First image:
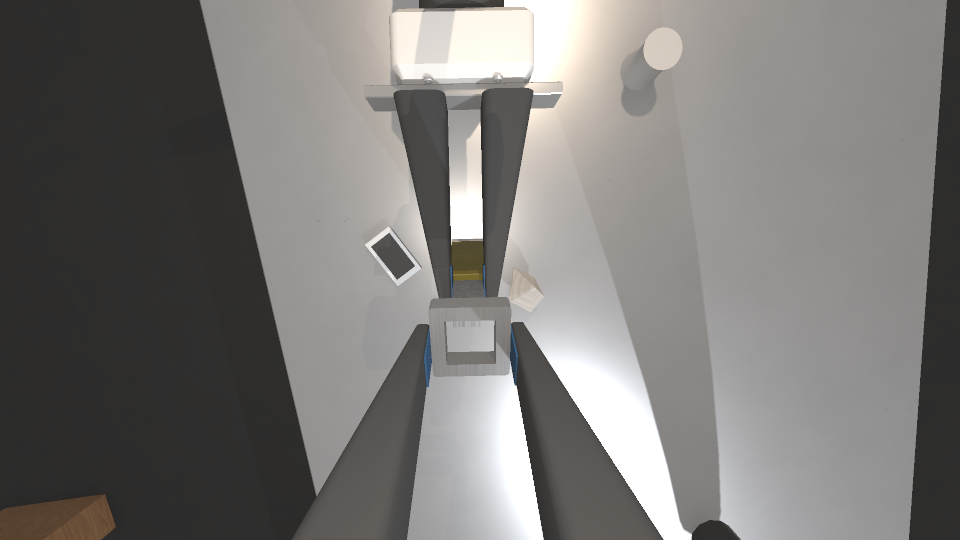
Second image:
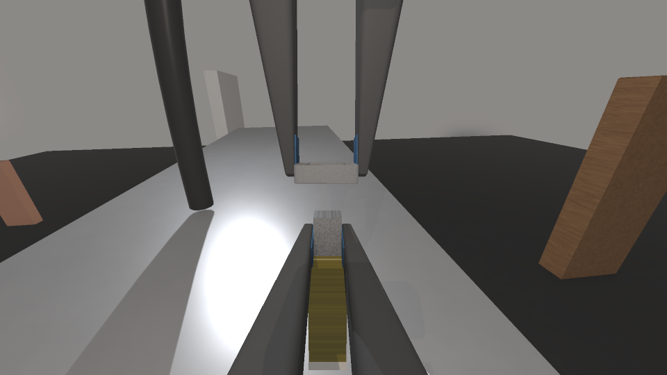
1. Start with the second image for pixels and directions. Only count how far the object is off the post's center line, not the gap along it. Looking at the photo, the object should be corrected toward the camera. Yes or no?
No

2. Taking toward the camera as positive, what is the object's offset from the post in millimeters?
1.8 mm

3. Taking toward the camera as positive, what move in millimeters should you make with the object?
-1.8 mm
